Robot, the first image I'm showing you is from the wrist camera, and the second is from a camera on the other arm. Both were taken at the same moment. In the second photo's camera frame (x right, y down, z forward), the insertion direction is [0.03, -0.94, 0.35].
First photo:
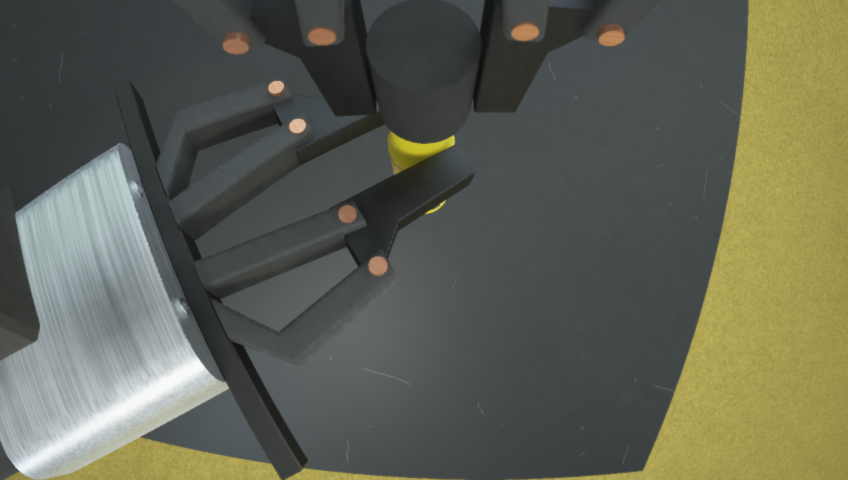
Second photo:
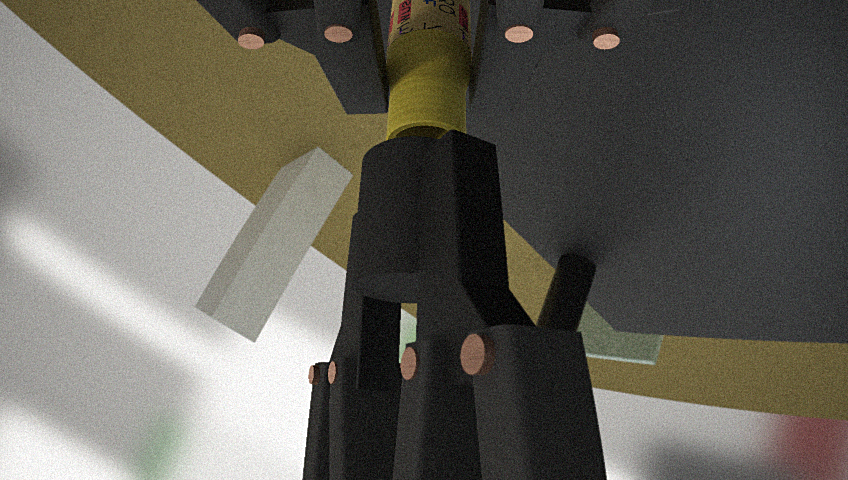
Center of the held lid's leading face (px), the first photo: [424, 102]
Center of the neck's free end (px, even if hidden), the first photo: [419, 107]
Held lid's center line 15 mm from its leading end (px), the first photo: [424, 70]
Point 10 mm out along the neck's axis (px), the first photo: [418, 88]
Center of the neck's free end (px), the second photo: [426, 144]
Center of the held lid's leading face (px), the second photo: [417, 165]
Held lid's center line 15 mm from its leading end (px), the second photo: [415, 234]
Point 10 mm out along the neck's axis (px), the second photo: [424, 187]
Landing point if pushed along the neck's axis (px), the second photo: [418, 145]
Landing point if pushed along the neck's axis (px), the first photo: [425, 111]
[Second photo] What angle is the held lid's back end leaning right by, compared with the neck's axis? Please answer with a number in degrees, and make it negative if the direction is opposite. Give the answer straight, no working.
0
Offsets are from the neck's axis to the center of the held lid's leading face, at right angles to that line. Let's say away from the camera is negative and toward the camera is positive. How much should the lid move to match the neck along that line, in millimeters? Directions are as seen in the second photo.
+1 mm
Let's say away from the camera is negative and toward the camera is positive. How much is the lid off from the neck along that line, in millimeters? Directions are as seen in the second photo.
-1 mm
